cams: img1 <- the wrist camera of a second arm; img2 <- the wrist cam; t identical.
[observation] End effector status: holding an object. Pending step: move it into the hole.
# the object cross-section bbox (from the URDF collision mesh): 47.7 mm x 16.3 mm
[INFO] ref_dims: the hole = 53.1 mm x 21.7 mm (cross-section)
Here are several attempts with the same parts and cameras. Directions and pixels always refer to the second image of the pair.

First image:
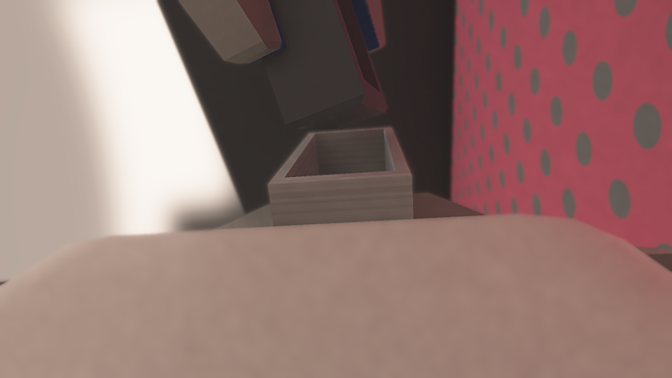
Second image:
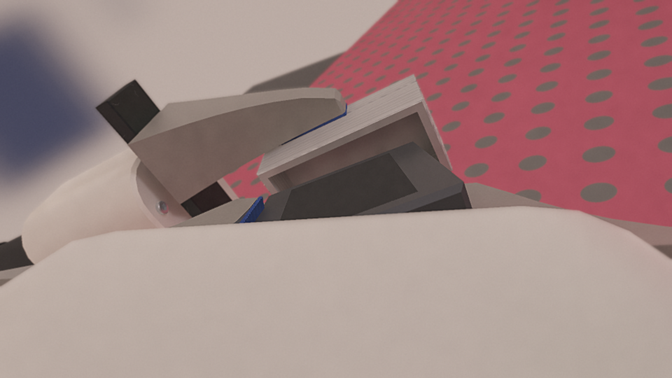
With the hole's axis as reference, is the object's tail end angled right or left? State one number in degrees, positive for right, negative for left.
2.6
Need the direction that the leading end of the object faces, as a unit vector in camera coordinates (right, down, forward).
[-0.01, -0.26, 0.97]
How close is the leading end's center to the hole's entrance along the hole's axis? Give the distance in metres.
0.0073 m

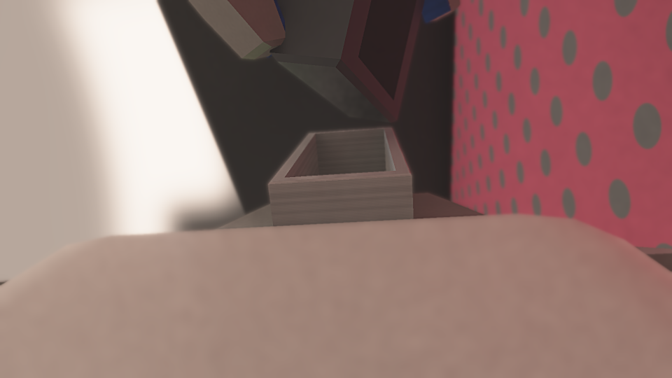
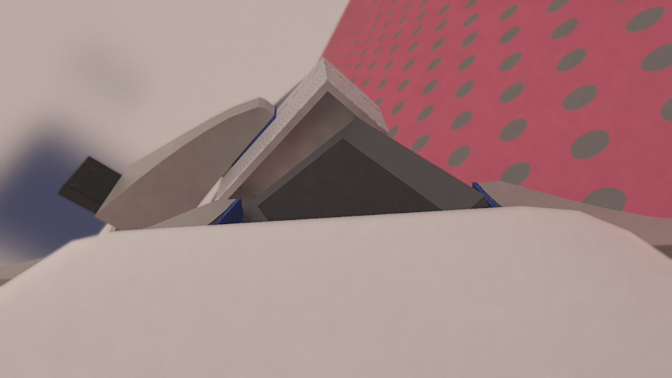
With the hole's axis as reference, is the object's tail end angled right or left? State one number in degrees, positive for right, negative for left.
24.5
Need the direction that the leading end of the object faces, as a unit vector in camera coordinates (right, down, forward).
[-0.48, -0.45, 0.75]
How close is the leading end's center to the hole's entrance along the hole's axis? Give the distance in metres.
0.0122 m

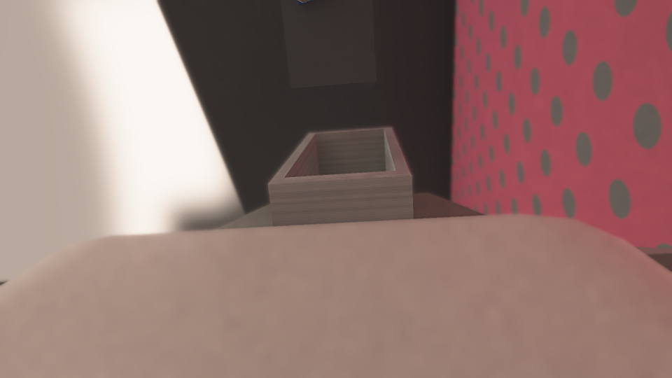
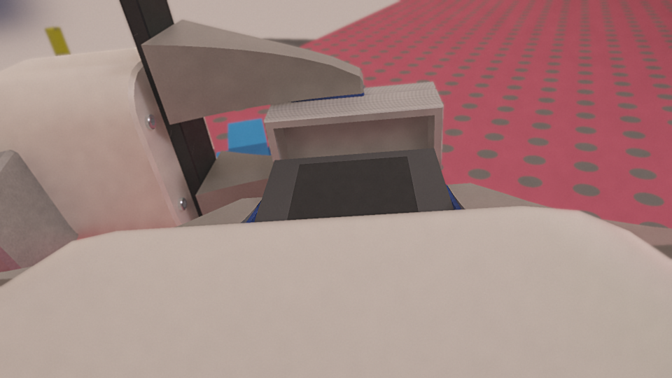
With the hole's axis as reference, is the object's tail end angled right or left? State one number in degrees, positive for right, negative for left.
0.0
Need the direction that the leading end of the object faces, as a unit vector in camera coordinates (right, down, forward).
[0.04, -0.56, 0.83]
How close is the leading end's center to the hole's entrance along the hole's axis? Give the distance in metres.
0.0154 m
